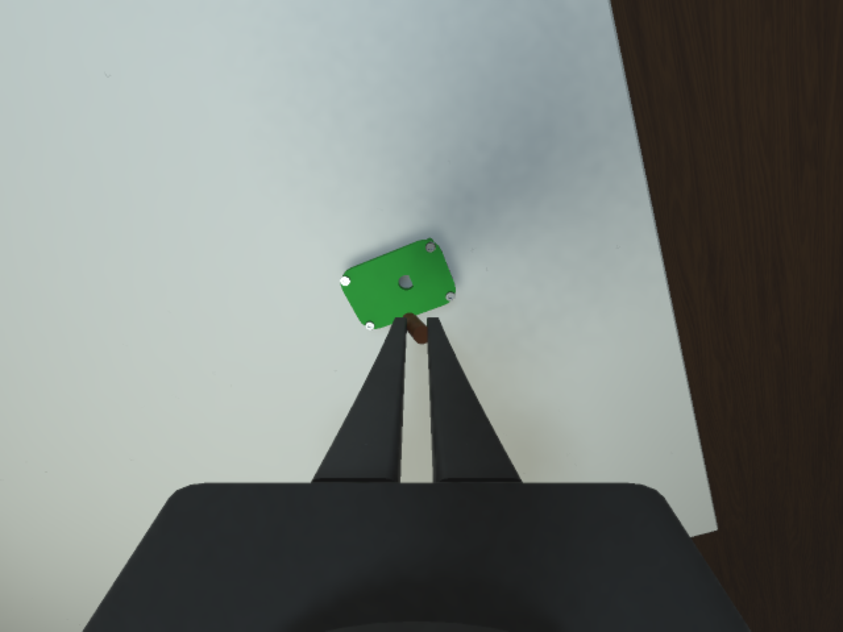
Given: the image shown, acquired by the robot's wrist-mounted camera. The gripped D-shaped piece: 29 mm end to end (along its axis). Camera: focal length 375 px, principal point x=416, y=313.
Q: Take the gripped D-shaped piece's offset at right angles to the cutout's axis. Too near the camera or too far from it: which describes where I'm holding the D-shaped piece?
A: Too far from it.

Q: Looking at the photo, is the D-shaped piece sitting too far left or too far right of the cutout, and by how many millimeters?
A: Too far right, 2.5 mm

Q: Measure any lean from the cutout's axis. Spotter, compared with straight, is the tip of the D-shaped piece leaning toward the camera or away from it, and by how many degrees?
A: Away from the camera, 16.0°

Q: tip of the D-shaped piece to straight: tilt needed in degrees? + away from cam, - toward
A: -16.0°

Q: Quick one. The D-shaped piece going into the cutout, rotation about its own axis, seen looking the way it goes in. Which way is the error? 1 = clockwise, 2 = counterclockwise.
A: 1

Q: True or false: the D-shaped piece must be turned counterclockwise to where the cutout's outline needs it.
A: True

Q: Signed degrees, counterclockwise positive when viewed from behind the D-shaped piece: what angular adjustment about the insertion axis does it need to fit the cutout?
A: +22.3

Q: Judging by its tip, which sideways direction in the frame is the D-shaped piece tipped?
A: Left

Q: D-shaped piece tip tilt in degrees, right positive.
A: -12.9

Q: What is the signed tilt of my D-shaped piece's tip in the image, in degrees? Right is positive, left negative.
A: -12.9°
